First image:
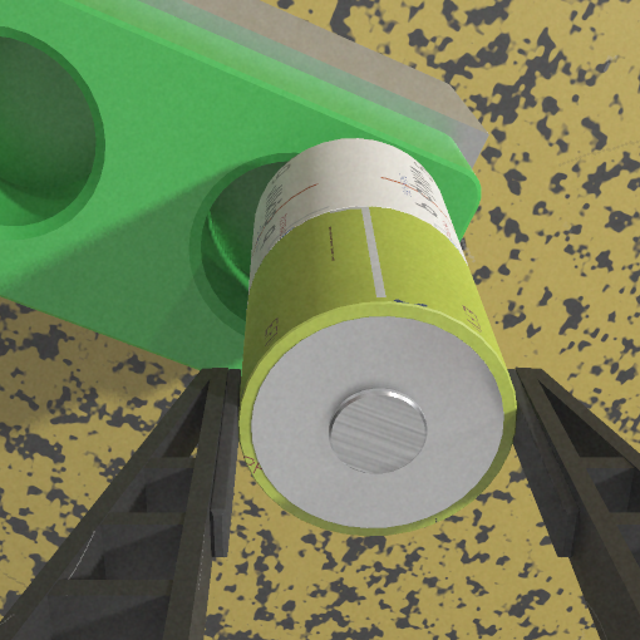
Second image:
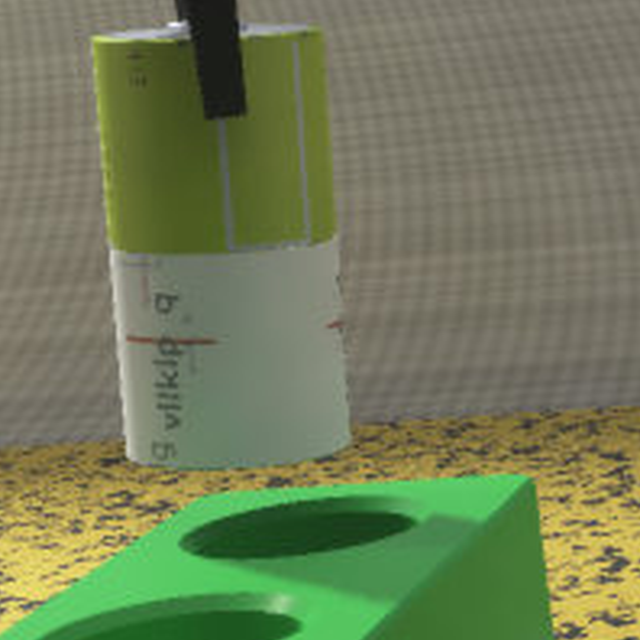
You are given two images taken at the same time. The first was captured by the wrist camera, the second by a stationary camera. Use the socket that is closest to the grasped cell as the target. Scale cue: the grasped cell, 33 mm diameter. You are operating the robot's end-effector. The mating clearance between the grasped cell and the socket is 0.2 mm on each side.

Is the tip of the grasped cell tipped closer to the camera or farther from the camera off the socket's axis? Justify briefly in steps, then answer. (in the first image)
If it were straight, the grasped cell would be seen about 18° from end-on
It's seen about 22° from end-on
Its back end leans 22 - 18 = 4° farther from the camera, so its tip points closer to the camera
Final answer: Closer
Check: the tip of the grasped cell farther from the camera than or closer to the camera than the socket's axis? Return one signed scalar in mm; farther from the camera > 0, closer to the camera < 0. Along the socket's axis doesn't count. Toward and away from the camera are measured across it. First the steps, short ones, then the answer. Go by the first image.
The first image: tip at [350, 232], socket at [290, 254]
The second image: tip at [239, 450], socket at [305, 526]
Let g be the gap along the axis, d the offset away from the first image's camera, and s the offset to the right in the first image
s ≈ 10.8 mm
In the first image it looks -3.7 mm out along the axis: 0.33 g + 0.94 d - 0.08 s = -3.7
In the second image it looks 12.5 mm out along the axis: 0.98 g + 0.03 d + 0.21 s = 12.5
Solving: g = 10.6 mm, d = -6.8 mm
Final answer: -6.8
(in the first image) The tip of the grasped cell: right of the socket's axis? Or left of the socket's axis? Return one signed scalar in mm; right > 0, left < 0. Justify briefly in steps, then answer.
Tip at [350, 232], socket at [290, 254]
Gap along the axis ≈ 10.7 mm
Pushed straight in, it lands at [347, 214]
Its miss has a component of 59.5 px right
Scale that way ≈ 5.5 px/mm
Offset = 59.5 / 5.5 = 10.8 mm
Final answer: 10.8
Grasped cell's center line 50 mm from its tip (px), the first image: [370, 381]
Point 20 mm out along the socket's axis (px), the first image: [290, 294]
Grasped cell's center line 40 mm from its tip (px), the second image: [219, 178]
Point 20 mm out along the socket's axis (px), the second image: [286, 392]
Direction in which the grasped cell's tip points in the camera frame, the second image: [0.03, 0.97, 0.25]
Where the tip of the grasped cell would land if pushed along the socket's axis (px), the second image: [250, 519]
